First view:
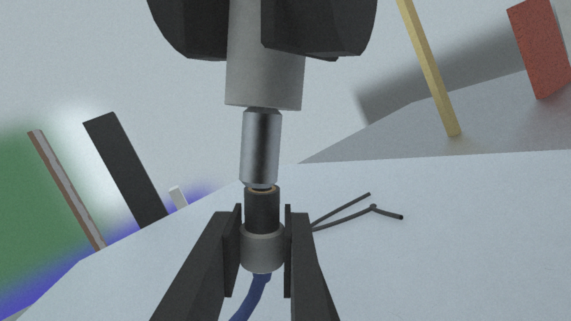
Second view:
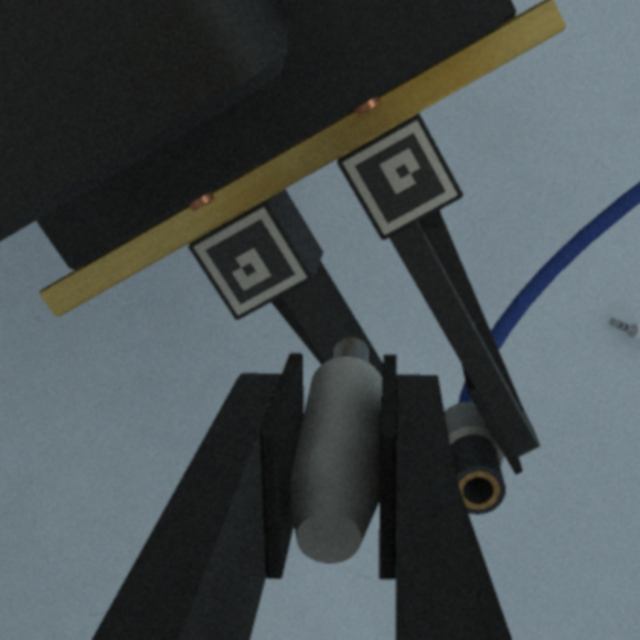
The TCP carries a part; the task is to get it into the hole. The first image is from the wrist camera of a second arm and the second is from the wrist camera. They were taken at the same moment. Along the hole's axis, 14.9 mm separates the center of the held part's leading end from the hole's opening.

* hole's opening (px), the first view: [261, 188]
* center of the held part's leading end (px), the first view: [257, 185]
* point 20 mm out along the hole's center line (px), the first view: [261, 119]
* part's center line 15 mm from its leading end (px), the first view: [265, 77]
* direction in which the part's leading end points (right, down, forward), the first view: [-0.08, 0.99, 0.13]
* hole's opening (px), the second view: [478, 490]
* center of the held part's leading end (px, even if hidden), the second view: [351, 350]
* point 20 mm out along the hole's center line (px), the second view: [492, 561]
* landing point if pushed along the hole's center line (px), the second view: [357, 318]
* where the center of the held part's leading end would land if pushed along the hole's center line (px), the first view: [258, 276]
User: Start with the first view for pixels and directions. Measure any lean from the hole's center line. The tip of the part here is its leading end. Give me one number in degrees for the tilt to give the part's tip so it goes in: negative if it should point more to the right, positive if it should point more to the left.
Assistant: -4°
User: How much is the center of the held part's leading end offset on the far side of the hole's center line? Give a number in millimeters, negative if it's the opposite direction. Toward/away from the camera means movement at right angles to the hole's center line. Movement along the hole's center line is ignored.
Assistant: -41.4
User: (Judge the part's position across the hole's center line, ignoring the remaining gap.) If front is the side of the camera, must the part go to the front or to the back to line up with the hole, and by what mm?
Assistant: To the back, 41.4 mm.
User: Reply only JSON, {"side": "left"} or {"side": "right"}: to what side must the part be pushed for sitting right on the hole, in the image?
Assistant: {"side": "right"}
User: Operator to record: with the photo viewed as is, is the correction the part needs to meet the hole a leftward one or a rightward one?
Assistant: Rightward
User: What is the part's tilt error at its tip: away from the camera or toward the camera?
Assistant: The tip is off by 6° toward the camera.
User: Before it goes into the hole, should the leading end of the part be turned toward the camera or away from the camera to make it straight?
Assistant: away
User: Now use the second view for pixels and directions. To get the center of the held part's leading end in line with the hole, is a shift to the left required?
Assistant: no
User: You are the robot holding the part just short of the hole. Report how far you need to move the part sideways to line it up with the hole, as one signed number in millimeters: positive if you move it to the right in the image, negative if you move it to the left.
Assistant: +20.1 mm
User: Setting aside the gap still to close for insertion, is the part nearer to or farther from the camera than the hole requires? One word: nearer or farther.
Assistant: nearer
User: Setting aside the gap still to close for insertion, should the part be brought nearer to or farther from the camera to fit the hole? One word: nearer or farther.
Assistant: farther
